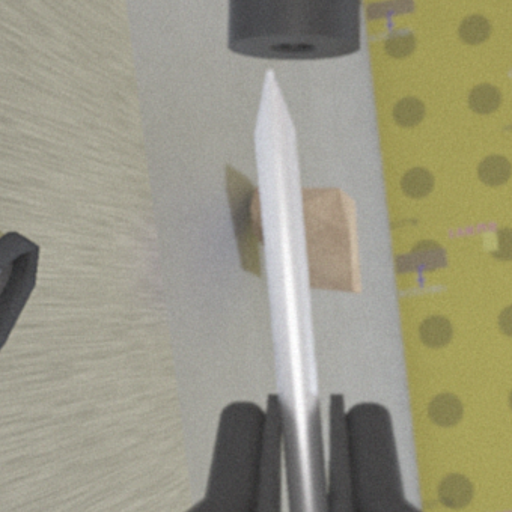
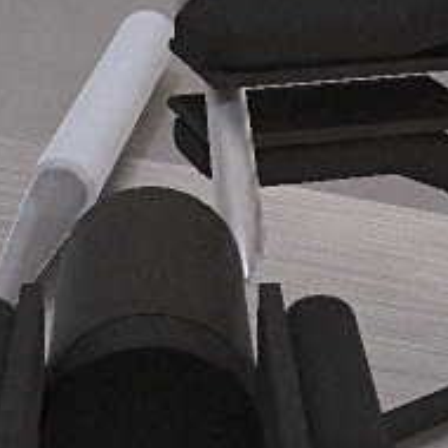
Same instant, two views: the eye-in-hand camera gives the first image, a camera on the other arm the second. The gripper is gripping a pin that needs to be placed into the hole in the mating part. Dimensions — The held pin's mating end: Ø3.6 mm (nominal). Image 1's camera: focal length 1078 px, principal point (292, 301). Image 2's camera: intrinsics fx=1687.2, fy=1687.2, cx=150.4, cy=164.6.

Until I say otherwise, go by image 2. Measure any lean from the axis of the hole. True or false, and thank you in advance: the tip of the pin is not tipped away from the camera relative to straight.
False

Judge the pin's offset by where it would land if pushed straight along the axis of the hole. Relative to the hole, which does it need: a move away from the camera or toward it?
toward

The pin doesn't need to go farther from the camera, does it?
No, it doesn't.

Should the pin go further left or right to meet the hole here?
left
